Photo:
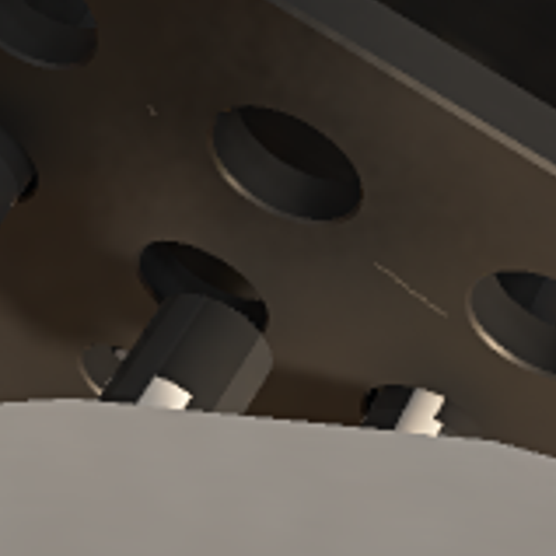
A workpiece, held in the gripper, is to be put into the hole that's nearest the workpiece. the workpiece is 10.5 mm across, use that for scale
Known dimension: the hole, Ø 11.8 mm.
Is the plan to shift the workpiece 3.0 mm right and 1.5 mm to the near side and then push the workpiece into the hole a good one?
No. That move goes the wrong way. Tilt the workpiece's tail end 2° right and 4° to the far side, pivoting on its tip. Move the workpiece 3.0 mm left and 1.5 mm to the near side. Then push it straight in.
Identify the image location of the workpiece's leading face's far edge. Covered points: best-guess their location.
(200, 361)
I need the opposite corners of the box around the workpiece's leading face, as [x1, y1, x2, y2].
[163, 291, 272, 377]
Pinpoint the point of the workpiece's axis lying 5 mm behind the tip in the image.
(188, 378)
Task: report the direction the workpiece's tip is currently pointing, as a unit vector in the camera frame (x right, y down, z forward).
[0.50, -0.70, 0.50]
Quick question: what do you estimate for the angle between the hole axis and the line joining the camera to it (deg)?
61
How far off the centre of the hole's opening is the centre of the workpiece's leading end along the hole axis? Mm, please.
1.9 mm
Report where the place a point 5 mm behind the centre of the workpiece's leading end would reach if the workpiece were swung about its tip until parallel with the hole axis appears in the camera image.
(189, 381)
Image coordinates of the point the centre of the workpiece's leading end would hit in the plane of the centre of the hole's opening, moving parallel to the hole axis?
(227, 317)
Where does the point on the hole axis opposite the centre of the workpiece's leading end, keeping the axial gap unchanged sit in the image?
(190, 308)
